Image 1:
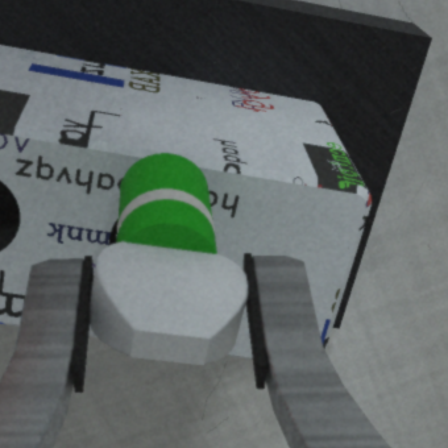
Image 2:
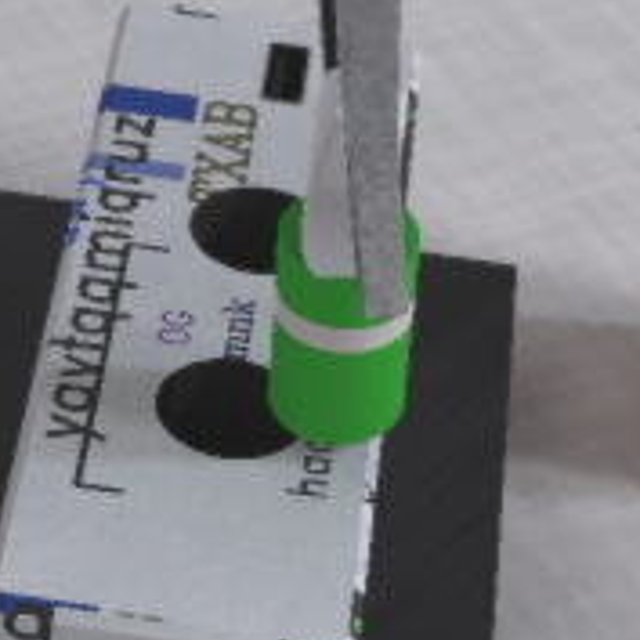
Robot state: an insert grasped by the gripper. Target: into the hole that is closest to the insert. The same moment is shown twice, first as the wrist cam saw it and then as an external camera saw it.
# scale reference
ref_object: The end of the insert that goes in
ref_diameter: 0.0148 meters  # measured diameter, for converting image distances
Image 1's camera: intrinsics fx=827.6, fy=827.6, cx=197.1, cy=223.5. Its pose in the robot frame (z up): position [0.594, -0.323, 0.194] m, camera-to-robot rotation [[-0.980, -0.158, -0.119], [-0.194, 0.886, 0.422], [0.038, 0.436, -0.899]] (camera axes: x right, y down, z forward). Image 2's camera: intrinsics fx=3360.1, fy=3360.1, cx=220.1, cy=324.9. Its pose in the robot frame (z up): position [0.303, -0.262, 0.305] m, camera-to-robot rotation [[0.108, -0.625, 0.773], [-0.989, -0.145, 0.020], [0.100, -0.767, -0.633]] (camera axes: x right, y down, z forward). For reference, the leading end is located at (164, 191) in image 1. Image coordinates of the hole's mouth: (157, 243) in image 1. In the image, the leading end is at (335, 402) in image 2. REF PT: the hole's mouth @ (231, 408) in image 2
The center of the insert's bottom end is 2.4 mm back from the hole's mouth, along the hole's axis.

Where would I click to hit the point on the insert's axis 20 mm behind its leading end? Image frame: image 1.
(166, 253)
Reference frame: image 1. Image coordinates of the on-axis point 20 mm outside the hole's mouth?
(156, 302)
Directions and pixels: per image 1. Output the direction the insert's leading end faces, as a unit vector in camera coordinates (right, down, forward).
[-0.05, -0.49, 0.87]
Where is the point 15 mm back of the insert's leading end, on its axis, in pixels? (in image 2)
(343, 297)
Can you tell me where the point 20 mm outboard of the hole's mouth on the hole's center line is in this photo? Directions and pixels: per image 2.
(250, 266)
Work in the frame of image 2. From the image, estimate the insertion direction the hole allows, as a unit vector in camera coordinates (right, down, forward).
[-0.10, 0.77, 0.63]
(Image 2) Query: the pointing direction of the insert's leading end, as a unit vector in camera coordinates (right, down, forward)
[-0.04, 0.76, 0.65]
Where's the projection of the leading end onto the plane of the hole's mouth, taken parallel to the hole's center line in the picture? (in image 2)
(332, 418)
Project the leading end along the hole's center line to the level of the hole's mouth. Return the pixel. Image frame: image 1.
(164, 185)
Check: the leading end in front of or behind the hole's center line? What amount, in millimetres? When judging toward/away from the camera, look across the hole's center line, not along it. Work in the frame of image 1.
11.2 mm in front
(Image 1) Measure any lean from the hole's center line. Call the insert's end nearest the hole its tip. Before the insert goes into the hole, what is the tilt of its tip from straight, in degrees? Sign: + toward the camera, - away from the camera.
+4°
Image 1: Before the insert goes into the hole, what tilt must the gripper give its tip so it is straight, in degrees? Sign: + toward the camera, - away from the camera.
-4°
